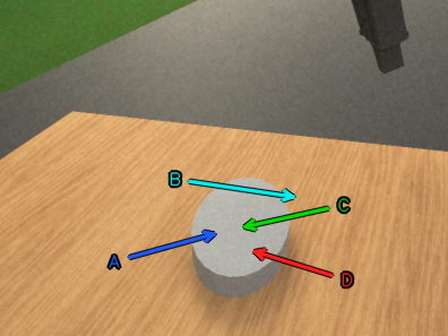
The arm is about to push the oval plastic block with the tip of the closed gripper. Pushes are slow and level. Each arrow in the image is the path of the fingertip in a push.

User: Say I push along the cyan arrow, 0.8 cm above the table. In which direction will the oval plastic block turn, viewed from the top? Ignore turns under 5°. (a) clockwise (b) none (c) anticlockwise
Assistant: a

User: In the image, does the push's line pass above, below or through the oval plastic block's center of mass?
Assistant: Above it
